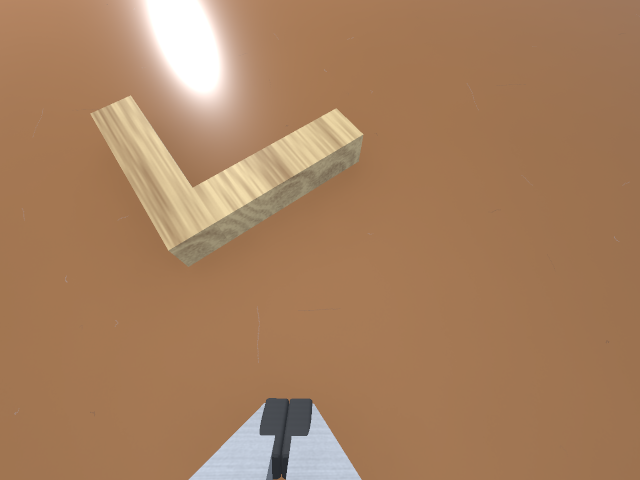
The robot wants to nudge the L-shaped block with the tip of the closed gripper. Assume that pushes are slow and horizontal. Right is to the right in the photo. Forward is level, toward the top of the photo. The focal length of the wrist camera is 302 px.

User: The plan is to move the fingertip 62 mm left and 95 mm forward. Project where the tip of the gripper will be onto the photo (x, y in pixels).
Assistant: [158, 163]

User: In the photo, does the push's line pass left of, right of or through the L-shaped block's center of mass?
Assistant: Left of it

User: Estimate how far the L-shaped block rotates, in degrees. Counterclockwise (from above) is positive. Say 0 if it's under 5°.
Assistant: -40
